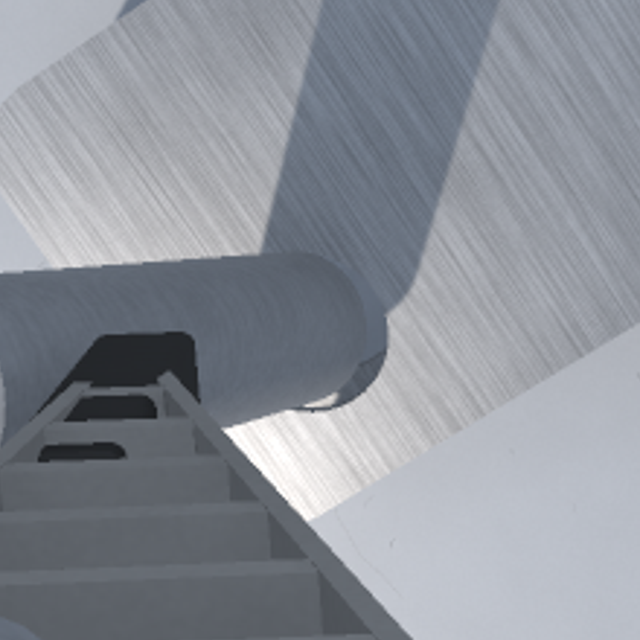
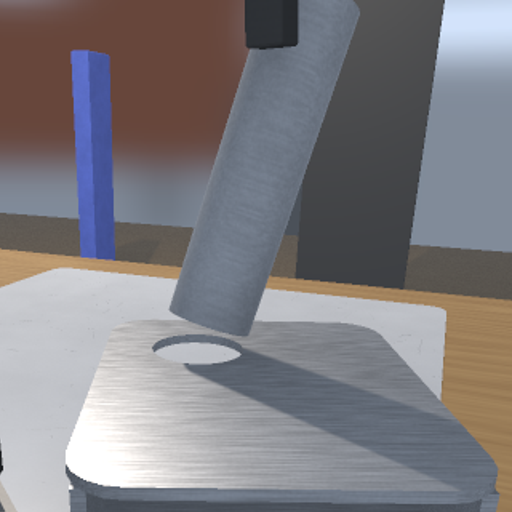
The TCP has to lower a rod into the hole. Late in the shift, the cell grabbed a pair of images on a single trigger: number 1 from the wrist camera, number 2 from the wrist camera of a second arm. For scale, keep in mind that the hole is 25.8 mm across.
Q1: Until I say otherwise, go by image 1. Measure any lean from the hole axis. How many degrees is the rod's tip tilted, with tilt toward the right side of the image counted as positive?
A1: 16°
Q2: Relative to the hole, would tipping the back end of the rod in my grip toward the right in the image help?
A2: Yes
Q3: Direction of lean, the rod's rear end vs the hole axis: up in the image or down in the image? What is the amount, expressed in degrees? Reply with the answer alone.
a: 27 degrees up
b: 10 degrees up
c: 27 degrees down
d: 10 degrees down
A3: b
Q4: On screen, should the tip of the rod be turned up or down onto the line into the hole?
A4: up
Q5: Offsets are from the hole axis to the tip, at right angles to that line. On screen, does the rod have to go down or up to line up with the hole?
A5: Down
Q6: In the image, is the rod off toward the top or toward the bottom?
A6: Top
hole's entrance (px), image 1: (307, 334)
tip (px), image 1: (296, 327)
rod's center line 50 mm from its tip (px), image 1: (104, 363)
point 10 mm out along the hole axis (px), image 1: (295, 352)
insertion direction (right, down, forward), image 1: [0.04, -0.19, 0.98]
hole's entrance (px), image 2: (197, 348)
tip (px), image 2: (208, 322)
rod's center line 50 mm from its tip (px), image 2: (269, 138)
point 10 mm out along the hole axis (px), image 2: (198, 314)
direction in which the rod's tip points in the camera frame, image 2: [-0.31, 0.92, 0.23]
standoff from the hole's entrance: 8.3 mm
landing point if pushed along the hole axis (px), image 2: (208, 350)
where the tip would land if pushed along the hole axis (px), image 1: (306, 313)
